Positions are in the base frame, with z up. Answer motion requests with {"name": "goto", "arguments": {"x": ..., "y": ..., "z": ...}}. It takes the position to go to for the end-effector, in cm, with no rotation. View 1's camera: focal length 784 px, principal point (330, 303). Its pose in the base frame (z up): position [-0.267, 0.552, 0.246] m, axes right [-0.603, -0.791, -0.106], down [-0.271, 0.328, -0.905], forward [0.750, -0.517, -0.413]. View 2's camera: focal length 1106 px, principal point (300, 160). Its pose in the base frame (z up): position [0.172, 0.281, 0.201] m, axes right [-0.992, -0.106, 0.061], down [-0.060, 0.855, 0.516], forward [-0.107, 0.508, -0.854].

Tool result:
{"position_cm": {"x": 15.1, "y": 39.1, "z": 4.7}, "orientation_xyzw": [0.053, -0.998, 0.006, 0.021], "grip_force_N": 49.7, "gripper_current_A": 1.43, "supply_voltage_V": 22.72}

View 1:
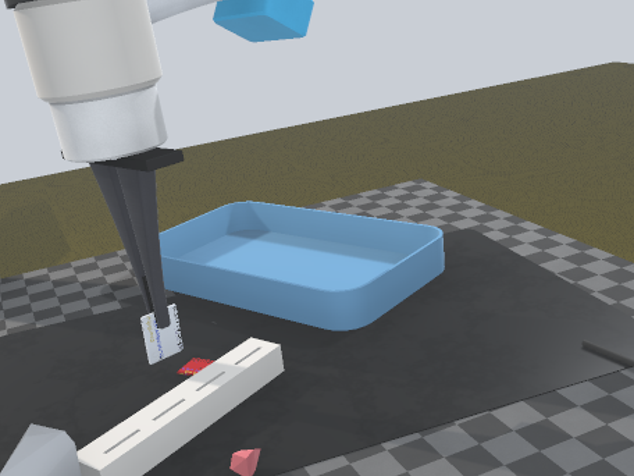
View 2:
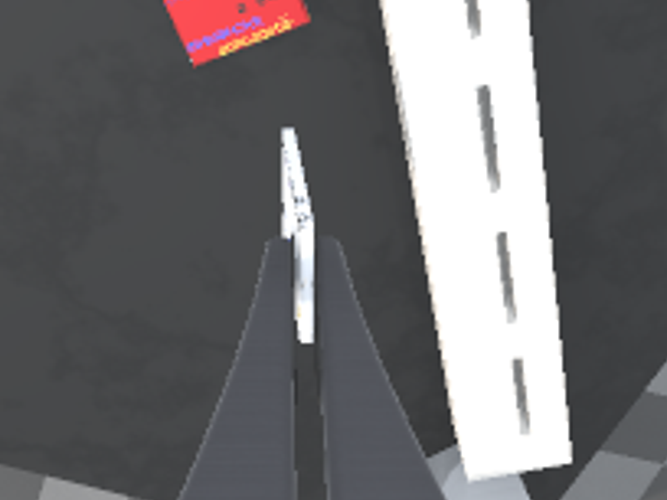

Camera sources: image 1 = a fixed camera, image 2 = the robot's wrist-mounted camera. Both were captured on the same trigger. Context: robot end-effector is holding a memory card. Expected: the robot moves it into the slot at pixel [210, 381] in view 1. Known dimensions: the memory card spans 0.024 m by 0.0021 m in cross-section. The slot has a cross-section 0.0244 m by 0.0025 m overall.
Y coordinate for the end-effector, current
39.1 cm

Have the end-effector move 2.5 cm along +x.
{"name": "goto", "arguments": {"x": 17.6, "y": 39.1, "z": 4.7}}
